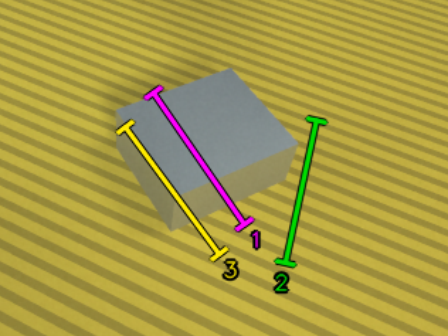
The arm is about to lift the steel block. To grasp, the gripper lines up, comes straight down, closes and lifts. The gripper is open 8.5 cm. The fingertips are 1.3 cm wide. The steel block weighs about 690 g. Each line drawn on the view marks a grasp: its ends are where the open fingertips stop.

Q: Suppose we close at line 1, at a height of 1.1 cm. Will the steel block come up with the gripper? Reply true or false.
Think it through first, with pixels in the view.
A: Open fingertips: [153, 92] and [244, 224]
Way in: clear.
The fingers overlap it by 1.6 cm from their tips.
Width at the pads: 5.3 cm
Once gripped, the pads press on it head-on.
Weight: about 690 g
Center of mass: [202, 145], 0.4 cm horizontally from the middle of where it's gripped
The pads can hold that.
Answer: true
